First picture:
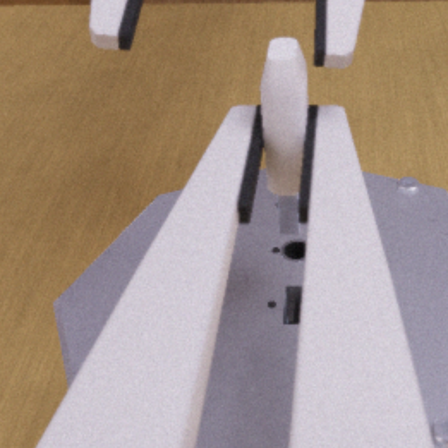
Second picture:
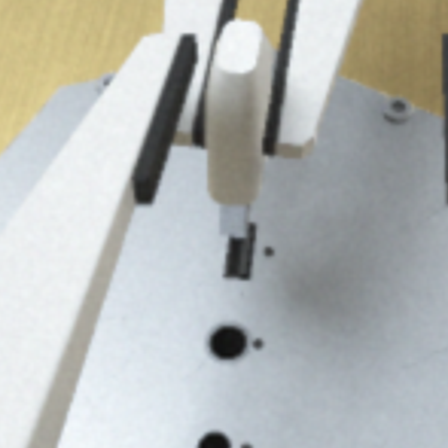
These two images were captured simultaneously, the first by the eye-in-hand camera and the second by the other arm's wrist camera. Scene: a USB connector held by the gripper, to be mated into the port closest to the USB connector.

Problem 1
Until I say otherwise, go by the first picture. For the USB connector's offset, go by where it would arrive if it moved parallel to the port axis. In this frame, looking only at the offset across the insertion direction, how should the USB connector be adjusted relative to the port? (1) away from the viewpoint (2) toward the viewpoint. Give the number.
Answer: 2
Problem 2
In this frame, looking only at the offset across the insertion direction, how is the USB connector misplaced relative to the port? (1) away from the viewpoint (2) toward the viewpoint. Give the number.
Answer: 1
